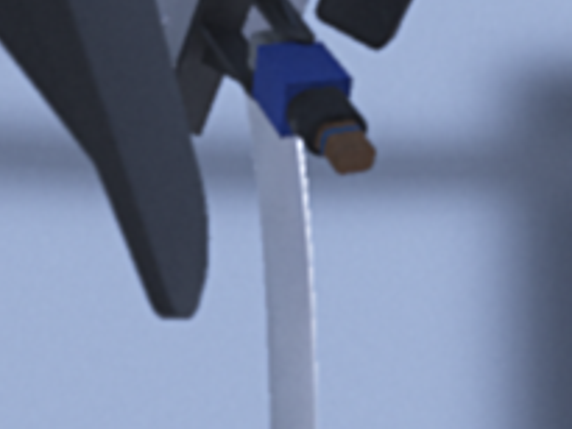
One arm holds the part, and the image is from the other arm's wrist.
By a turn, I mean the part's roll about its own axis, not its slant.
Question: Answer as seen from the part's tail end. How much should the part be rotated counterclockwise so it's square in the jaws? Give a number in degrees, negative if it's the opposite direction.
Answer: 16

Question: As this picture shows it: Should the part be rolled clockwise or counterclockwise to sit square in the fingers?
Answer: Clockwise
